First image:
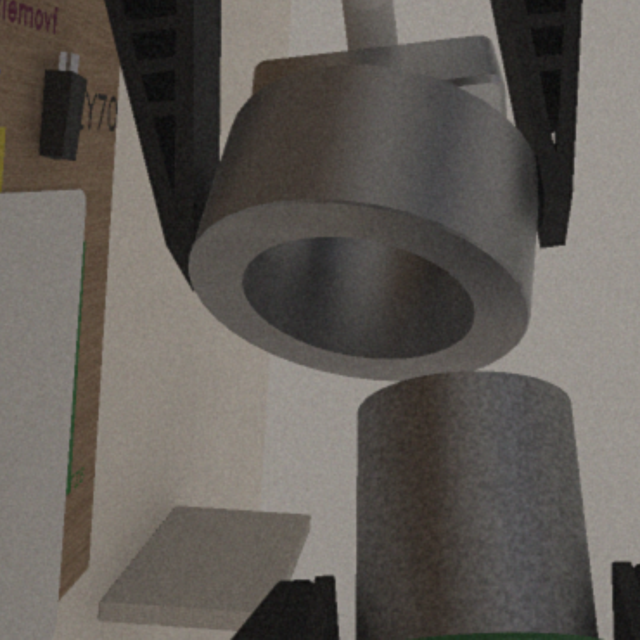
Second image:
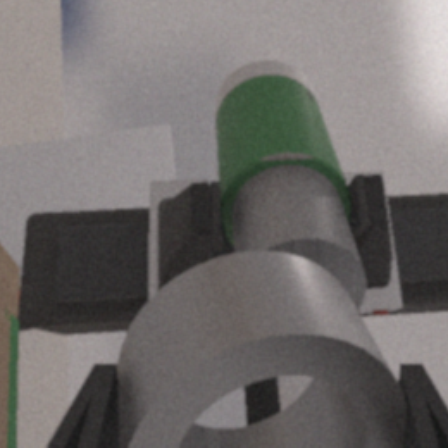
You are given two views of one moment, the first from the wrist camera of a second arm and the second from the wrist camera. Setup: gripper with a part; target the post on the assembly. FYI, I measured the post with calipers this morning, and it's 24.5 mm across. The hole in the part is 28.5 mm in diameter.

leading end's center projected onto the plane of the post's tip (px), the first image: (357, 414)
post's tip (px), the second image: (302, 292)
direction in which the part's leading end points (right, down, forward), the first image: [-0.12, 0.77, -0.63]
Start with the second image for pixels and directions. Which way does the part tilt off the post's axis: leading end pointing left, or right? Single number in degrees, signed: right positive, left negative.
-9.2
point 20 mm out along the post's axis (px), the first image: (456, 257)
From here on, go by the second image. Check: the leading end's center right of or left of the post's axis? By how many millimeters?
left, 12.2 mm
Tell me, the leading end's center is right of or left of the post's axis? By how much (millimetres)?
left, 12.2 mm
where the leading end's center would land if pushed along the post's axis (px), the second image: (238, 300)
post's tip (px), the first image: (464, 412)
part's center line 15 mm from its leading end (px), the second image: (263, 431)
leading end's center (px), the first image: (358, 303)
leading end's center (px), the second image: (242, 359)
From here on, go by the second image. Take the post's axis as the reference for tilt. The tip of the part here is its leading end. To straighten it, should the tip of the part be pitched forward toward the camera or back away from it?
The tip should be pitched forward toward the camera.
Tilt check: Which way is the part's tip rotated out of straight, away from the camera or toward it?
The tip is rotated 3.5° away from the camera.
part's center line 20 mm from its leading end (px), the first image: (383, 173)
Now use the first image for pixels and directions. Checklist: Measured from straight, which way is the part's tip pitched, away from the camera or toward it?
The tip is pitched 4.0° toward the camera.
